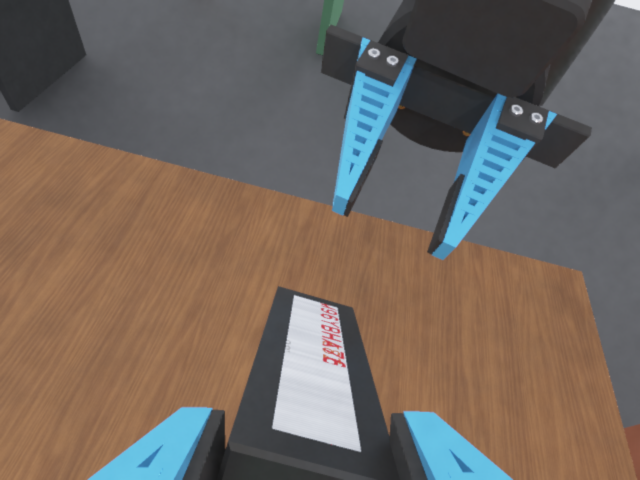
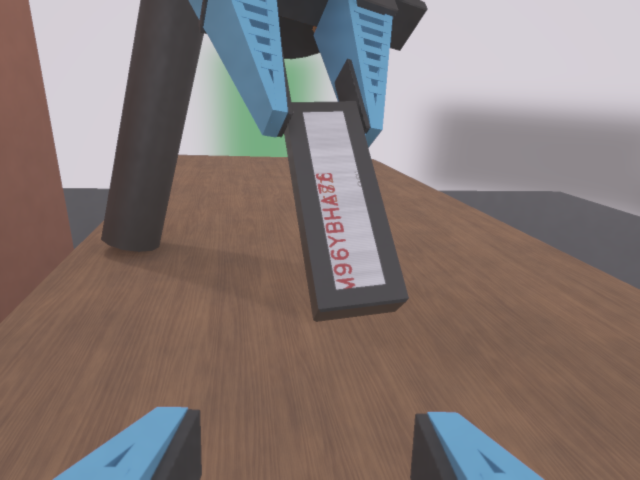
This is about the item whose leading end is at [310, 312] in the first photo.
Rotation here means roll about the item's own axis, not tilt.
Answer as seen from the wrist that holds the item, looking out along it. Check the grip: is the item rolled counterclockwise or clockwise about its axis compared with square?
clockwise

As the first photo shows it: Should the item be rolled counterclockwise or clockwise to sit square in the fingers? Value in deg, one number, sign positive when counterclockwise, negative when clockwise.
15.3

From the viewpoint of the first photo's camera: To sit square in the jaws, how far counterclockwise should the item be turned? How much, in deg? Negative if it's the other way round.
15.3

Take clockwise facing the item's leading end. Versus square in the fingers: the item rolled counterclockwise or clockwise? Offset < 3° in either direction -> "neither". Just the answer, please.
counterclockwise
